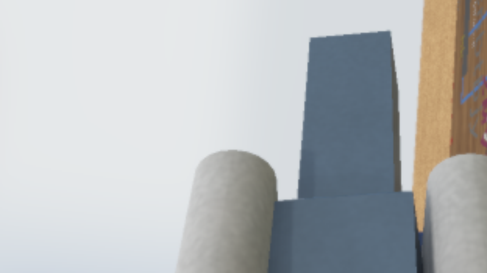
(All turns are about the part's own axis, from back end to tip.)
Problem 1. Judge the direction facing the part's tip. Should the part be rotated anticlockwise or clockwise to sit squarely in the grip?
Anticlockwise

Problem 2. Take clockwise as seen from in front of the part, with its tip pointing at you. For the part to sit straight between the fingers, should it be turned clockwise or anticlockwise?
Anticlockwise

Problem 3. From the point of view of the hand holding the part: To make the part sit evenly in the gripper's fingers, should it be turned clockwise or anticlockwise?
Clockwise
